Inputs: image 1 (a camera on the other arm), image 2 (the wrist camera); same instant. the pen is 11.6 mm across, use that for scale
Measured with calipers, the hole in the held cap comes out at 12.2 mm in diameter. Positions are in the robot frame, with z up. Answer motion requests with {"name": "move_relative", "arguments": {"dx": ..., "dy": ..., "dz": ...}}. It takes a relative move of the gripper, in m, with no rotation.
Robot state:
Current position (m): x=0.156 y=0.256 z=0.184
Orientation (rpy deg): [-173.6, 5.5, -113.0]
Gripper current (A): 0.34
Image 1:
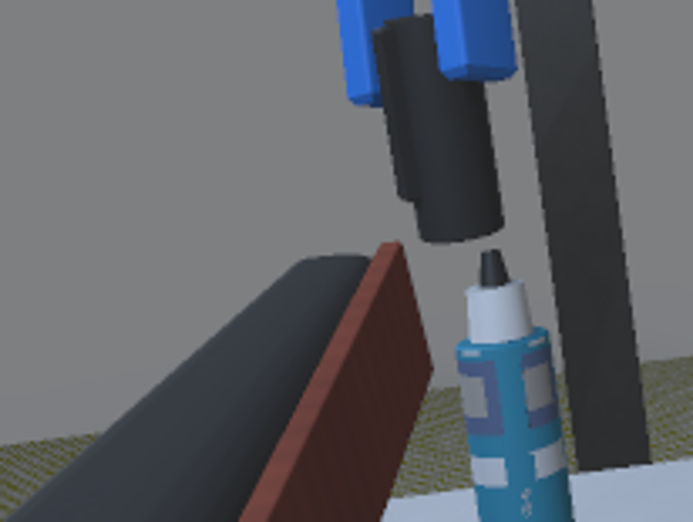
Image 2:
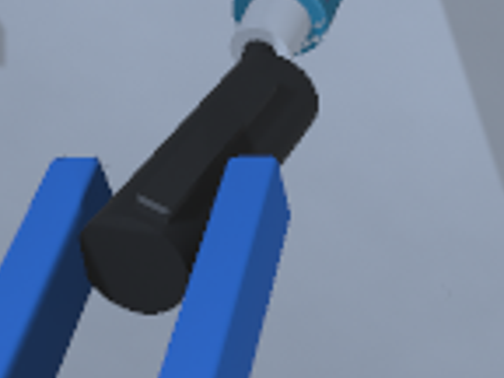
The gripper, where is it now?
x=0.156 y=0.256 z=0.184
